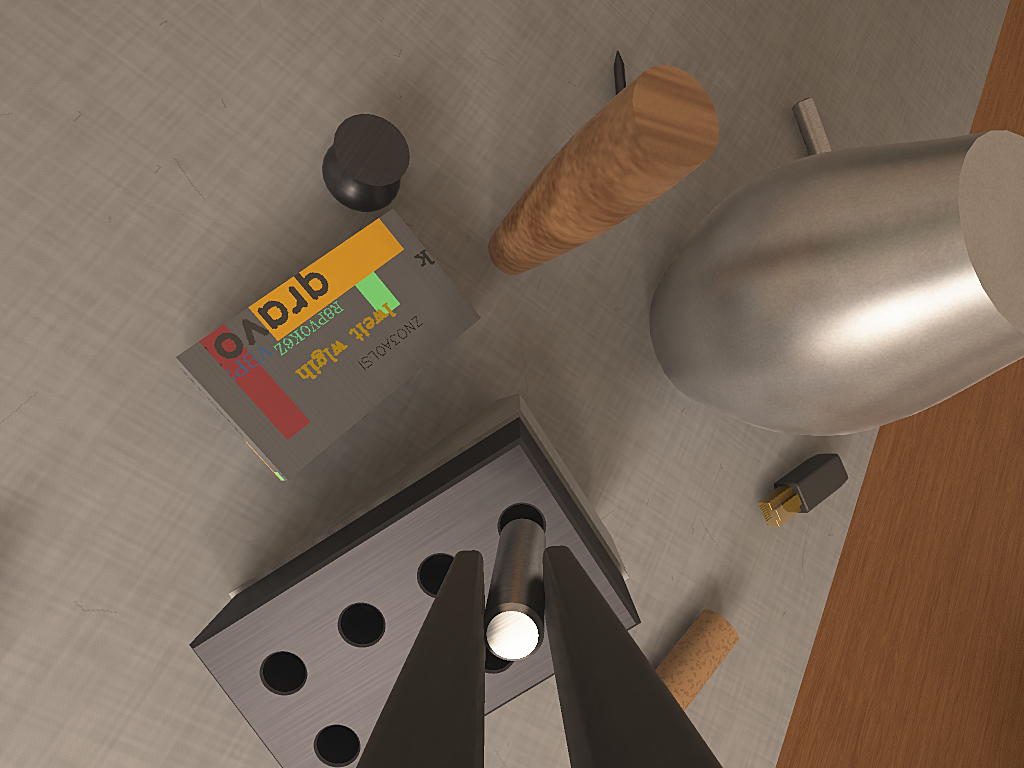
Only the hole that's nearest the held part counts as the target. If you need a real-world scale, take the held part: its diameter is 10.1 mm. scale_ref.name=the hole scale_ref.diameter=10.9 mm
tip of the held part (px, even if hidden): x=522, y=539
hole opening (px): x=521, y=526
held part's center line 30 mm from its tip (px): x=515, y=610
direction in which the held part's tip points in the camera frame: [0.05, -0.16, 0.99]
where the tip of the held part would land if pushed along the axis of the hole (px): x=521, y=511
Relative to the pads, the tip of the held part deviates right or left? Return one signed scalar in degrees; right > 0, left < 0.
6
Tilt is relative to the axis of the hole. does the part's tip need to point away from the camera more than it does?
yes
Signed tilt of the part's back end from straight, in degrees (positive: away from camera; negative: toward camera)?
+2°
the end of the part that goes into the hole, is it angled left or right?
right
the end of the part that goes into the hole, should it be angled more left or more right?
left
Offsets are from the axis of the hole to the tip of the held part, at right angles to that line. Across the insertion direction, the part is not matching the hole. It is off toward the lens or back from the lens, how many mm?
Toward the lens, 3.9 mm.
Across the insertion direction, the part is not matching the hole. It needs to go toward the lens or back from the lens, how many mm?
Back from the lens, 3.9 mm.
